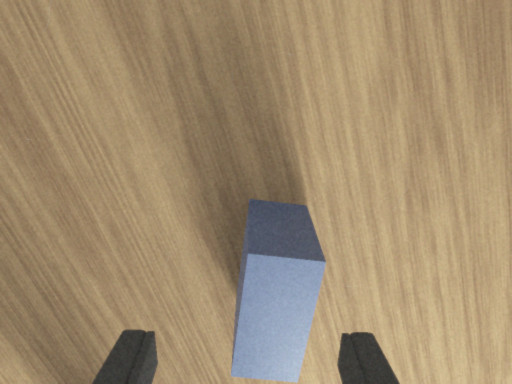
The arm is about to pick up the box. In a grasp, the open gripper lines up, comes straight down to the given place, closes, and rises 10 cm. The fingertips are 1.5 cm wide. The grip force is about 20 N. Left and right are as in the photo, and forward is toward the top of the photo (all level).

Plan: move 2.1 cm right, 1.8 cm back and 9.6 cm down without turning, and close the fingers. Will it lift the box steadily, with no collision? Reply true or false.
true

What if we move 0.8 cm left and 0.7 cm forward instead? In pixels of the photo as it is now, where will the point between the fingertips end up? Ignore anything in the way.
(223, 332)

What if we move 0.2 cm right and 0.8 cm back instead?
(255, 365)

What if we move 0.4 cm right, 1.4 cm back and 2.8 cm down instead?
(259, 323)

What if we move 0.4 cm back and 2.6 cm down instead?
(249, 307)

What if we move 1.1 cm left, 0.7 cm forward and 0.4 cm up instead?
(214, 341)
